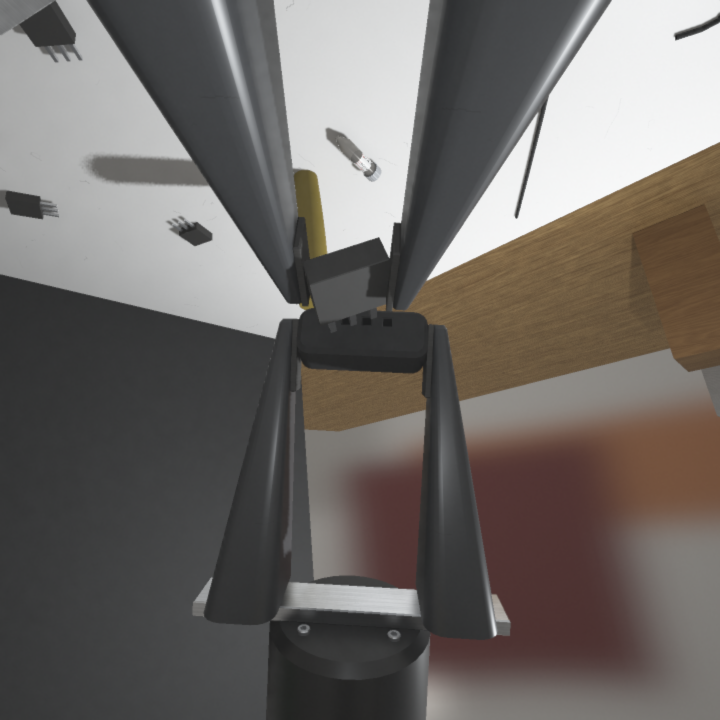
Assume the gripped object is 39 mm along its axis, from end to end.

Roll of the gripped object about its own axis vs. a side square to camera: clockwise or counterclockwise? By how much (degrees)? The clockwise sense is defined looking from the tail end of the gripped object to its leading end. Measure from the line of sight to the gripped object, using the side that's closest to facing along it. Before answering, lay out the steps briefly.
Across its leading end, its midline runs from [329, 330] to [375, 314]
Square to the camera, that would run from [328, 325] to [377, 319]
So it's rolled about 13° counterclockwise
Answer: 13 degrees counterclockwise

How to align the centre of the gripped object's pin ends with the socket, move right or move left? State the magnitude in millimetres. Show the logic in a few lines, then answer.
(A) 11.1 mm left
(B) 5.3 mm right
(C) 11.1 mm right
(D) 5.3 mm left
Leading end at [352, 322], socket at [366, 321]
Gap along the axis ≈ 3.0 mm
Pushed straight in, it lands at [353, 326]
Its miss has a component of 13.8 px left
Scale that way ≈ 2.6 px/mm
Offset = 13.8 / 2.6 = 5.3 mm
Answer: B

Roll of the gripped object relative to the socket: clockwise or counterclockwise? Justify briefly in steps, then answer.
Across its leading end, its midline runs from [329, 330] to [375, 314]
Matched to the socket, that would run from [328, 321] to [377, 323]
So it's rolled about 23° counterclockwise
Answer: counterclockwise

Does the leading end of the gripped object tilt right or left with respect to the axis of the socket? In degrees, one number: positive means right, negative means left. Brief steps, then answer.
Leading end at [352, 322]
30 mm back along its center line: [347, 277]
If it were straight, that would be at [350, 273]
The difference has a component of 3.5 px left
At about 3.16 px/mm, that's 3.5 / 3.16 = 1.1 mm
Its tail end leans asin(1.1 / 30) = 2° that way, so its leading end points right
Answer: 2

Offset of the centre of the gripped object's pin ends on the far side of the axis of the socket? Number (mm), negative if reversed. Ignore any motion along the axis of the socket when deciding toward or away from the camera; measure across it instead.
-2.4

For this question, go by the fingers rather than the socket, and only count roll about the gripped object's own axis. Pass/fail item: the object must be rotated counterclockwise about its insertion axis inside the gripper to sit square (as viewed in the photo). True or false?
False

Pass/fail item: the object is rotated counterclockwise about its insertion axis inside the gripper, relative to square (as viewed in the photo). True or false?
True

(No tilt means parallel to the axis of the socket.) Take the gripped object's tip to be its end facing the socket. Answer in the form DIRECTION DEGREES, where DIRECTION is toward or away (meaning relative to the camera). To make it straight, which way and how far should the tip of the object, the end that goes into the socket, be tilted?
toward 2

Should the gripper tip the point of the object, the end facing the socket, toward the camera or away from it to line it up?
Toward the camera

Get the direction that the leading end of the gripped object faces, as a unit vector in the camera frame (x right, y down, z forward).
[0.04, 0.40, 0.92]

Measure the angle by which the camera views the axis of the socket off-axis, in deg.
31

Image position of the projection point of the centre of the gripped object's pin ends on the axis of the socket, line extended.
[366, 316]
